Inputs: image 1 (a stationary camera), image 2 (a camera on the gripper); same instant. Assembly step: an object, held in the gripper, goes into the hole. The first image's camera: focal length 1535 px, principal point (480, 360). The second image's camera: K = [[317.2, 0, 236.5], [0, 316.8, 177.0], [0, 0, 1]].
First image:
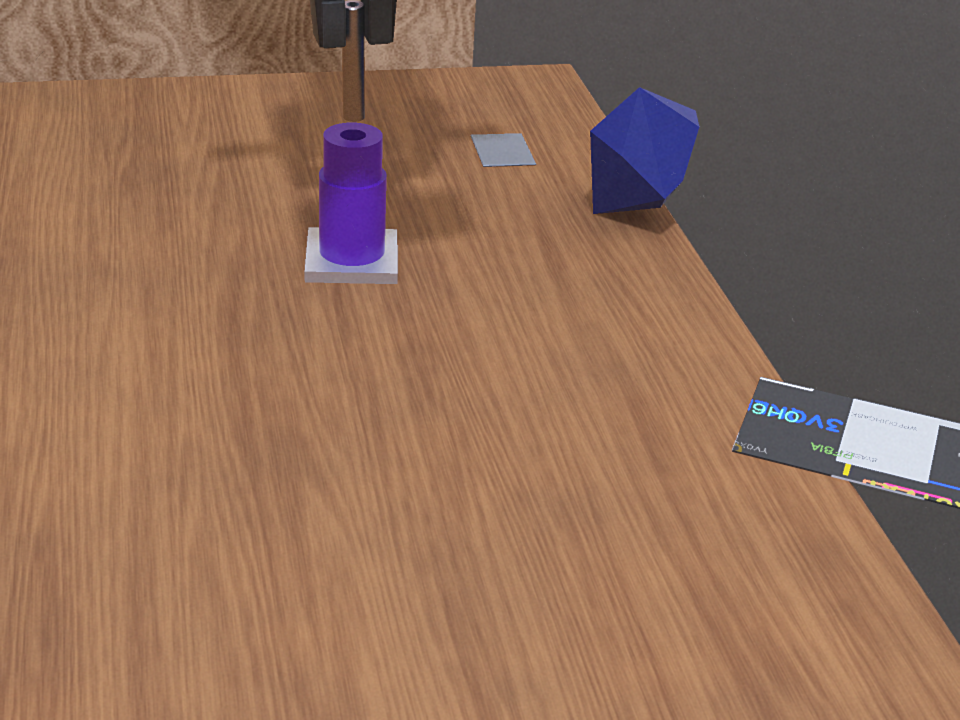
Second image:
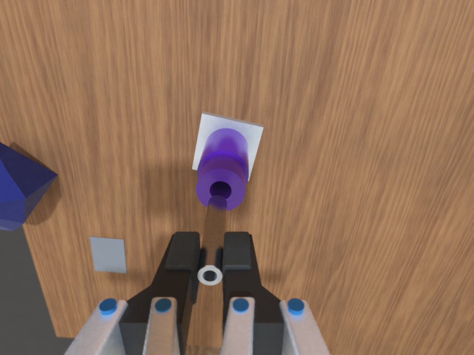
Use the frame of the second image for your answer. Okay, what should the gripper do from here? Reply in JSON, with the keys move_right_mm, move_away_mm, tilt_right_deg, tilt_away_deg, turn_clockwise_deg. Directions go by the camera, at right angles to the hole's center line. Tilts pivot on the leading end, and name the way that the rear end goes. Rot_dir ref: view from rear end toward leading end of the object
{"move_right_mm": 0.5, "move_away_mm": -3.5, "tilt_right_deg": -1, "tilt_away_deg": 2, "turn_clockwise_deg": 0}

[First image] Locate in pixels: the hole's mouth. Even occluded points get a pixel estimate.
(353, 134)

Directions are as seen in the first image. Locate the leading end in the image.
(354, 116)

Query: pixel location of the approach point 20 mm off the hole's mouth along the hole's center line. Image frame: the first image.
(353, 90)

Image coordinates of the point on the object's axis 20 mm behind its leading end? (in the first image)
(353, 72)

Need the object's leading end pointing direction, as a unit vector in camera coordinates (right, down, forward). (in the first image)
[-0.04, 0.82, 0.57]

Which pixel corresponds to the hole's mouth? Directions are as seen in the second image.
(220, 190)

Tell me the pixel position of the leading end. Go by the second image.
(217, 203)

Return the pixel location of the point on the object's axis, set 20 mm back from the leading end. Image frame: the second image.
(215, 227)

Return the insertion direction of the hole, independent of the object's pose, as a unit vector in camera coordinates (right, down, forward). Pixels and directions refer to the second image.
[0.02, -0.46, 0.89]

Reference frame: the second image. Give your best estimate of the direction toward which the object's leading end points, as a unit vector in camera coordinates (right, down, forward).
[0.00, -0.44, 0.90]

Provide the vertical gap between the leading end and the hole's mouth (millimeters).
6.6 mm

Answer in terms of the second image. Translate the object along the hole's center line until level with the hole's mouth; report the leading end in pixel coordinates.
(218, 196)

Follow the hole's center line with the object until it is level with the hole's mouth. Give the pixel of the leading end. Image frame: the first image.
(353, 131)

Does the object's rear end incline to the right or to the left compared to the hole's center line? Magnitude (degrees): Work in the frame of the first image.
Left, 1°
